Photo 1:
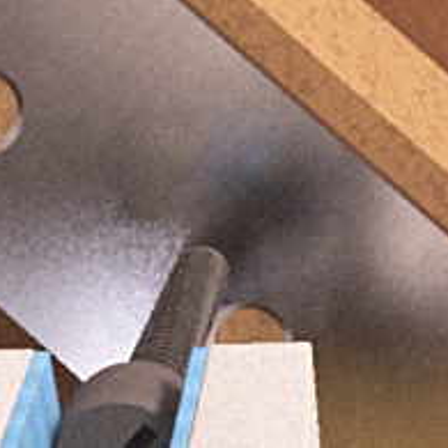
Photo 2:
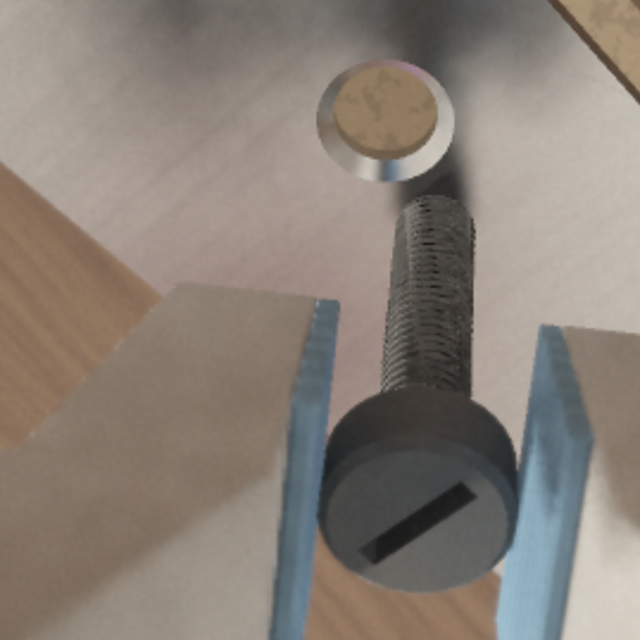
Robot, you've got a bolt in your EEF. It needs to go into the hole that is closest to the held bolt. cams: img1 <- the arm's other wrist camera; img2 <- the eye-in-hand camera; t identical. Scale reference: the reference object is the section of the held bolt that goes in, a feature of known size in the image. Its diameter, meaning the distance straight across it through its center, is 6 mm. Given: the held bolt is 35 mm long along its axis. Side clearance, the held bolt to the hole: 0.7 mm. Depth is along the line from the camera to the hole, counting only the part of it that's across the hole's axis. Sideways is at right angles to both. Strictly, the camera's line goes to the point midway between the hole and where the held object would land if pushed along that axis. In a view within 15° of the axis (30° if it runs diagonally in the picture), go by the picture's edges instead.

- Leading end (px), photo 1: [201, 272]
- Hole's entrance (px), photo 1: [247, 348]
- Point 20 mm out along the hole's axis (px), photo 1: [202, 441]
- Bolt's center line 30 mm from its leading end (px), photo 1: [134, 431]
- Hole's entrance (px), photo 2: [385, 122]
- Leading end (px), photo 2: [435, 228]
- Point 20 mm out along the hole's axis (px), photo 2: [380, 285]
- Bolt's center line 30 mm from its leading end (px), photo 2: [420, 473]
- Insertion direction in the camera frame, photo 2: [0.00, -0.65, 0.76]
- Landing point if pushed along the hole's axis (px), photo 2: [435, 225]
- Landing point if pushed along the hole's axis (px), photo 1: [202, 271]
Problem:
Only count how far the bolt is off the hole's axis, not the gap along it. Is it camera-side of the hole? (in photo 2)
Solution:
No.
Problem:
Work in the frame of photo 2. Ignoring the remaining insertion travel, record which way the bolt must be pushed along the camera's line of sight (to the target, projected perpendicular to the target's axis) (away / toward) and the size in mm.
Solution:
Toward, 8.6 mm
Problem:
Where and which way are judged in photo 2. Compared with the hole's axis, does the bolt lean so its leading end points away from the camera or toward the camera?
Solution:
Away
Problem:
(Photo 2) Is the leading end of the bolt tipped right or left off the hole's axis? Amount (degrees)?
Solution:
Right, 2°
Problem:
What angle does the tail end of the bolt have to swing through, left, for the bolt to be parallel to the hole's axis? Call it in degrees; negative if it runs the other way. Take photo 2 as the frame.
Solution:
-2
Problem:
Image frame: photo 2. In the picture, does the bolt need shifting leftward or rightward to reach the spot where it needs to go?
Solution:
It needs shifting leftward.
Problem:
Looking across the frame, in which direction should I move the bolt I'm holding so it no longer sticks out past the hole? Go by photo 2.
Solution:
To the left.
